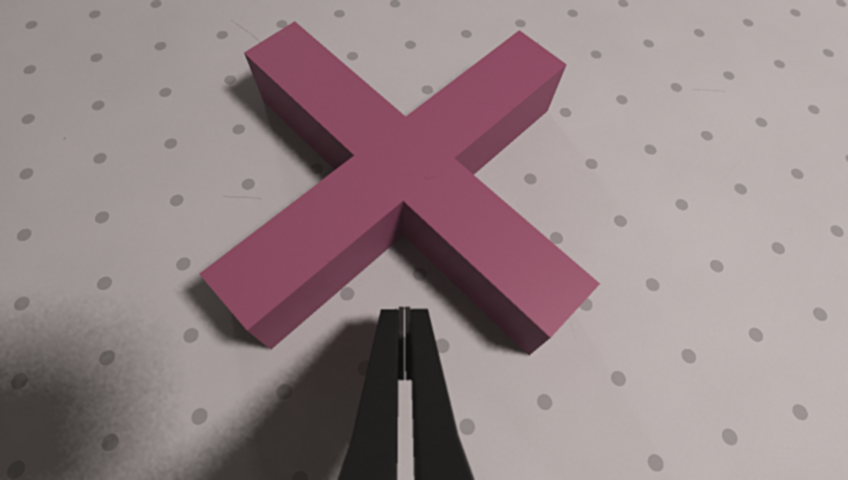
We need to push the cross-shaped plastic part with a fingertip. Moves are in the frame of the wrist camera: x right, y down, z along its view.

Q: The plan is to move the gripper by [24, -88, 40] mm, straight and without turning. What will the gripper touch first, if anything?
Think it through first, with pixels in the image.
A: Path of the gripper's tip: [404, 328] to [475, 67]
Height above the table: 16 mm to 16 mm
After 21 mm, a finger hits the cross-shaped plastic part at [444, 242].
Answer: The cross-shaped plastic part

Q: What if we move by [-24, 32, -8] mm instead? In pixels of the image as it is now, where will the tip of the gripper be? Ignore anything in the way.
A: [311, 455]

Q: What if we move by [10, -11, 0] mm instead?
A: [440, 290]
